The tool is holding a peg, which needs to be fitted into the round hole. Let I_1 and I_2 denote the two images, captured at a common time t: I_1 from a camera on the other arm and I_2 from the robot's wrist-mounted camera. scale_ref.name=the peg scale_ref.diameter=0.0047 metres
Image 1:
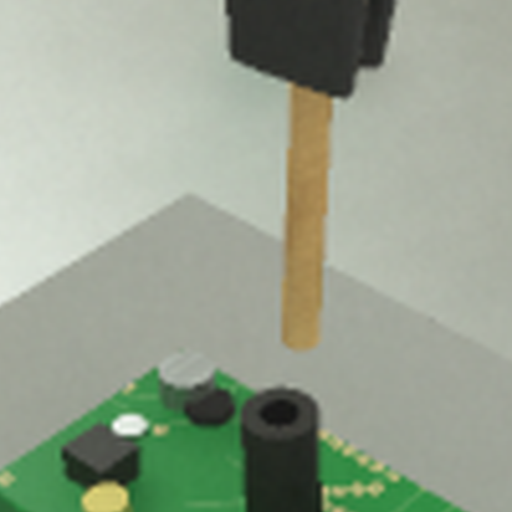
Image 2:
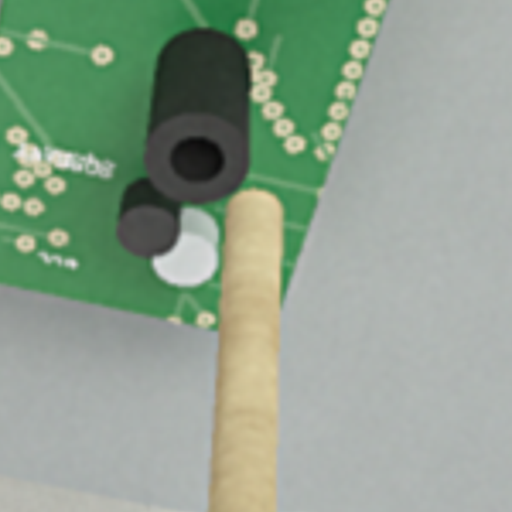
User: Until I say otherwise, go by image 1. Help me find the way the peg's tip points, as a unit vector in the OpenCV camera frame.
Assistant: [-0.10, 0.77, 0.63]

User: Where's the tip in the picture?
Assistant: [300, 340]

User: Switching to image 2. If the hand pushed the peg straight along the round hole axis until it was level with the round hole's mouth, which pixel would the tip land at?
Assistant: [254, 162]

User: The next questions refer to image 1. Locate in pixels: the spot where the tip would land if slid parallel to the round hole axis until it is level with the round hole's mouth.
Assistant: [301, 388]

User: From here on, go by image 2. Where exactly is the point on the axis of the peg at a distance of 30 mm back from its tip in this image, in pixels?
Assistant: [243, 476]

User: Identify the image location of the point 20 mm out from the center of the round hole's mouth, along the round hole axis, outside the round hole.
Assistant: [187, 295]

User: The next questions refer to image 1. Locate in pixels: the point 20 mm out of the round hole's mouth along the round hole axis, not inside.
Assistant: [274, 279]

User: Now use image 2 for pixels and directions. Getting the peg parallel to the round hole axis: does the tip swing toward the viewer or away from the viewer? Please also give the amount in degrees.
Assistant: Away, 4 degrees

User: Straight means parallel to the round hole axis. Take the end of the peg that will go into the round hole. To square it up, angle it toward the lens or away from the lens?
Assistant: Away from the lens

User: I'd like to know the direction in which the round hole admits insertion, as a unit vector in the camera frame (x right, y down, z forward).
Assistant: [0.01, -0.55, 0.83]

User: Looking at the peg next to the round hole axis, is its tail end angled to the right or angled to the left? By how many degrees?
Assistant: Left, 1 degree

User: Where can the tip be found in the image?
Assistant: [254, 209]

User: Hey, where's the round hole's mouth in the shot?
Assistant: [197, 159]

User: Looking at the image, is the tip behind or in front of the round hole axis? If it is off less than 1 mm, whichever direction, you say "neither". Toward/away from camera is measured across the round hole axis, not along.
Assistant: neither

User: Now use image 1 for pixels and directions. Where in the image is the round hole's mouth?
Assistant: [279, 412]

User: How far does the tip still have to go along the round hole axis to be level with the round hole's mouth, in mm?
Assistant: 7.5 mm

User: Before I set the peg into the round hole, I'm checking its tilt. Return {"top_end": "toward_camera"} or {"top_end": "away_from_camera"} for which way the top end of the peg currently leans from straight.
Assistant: {"top_end": "toward_camera"}

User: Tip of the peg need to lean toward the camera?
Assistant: Yes

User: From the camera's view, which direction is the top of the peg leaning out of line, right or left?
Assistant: Right

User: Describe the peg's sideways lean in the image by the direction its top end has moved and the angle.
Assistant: Right, 3°
